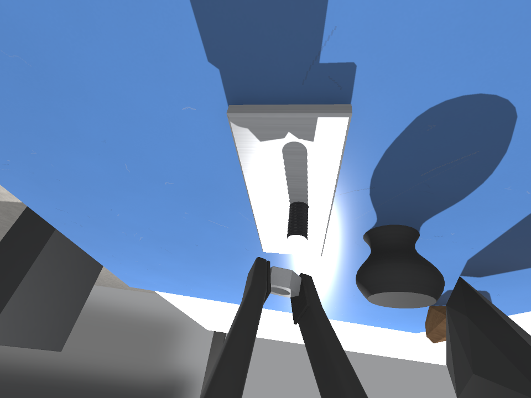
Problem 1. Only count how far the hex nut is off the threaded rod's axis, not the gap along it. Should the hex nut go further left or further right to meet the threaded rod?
right
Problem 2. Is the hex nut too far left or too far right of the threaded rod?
left
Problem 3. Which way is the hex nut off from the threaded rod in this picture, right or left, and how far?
Left, 5 mm
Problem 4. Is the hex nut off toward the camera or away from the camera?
away from the camera
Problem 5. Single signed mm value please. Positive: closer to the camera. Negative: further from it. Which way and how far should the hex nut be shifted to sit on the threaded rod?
14
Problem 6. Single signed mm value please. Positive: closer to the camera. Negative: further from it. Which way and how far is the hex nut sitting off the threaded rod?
-14
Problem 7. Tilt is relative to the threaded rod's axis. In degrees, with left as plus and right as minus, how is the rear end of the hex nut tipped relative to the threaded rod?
+6°
